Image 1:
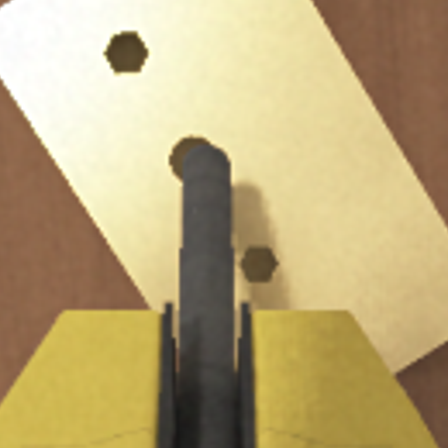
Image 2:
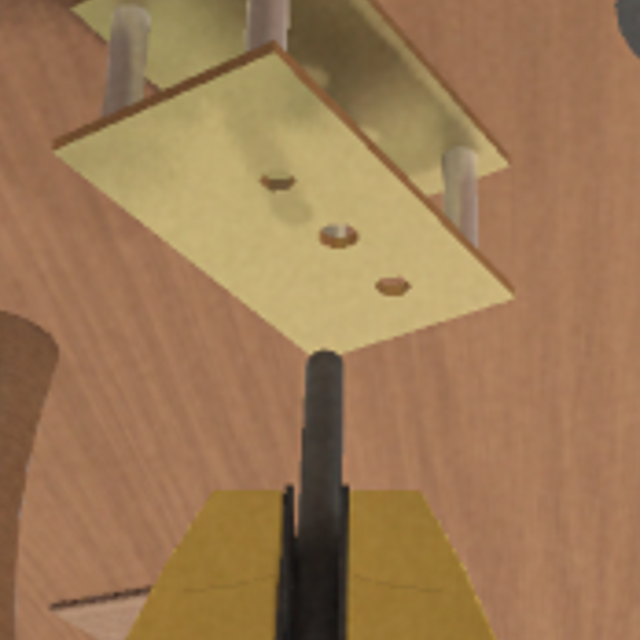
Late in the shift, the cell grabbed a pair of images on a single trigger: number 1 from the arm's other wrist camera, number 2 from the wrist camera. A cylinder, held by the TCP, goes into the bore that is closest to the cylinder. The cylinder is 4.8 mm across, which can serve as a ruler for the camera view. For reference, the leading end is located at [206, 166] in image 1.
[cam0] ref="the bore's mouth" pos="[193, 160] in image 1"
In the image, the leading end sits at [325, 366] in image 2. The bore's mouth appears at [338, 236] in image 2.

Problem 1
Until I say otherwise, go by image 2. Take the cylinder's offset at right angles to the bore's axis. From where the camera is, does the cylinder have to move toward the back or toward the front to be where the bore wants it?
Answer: back
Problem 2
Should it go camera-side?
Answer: No.
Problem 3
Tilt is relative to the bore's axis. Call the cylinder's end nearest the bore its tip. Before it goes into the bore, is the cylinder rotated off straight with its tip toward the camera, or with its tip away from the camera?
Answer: It's rotated with its tip away from the camera.
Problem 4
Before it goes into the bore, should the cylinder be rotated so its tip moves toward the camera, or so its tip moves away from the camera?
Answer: It should be rotated so its tip moves toward the camera.
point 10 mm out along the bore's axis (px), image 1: [194, 159]
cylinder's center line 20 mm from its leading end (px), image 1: [206, 275]
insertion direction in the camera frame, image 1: [-0.02, -0.19, 0.98]
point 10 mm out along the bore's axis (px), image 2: [336, 300]
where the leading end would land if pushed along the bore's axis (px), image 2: [329, 232]
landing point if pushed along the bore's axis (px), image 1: [203, 167]
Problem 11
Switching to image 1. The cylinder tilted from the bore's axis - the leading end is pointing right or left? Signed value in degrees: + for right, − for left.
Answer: 1
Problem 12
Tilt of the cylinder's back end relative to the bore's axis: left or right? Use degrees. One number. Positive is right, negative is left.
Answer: -1
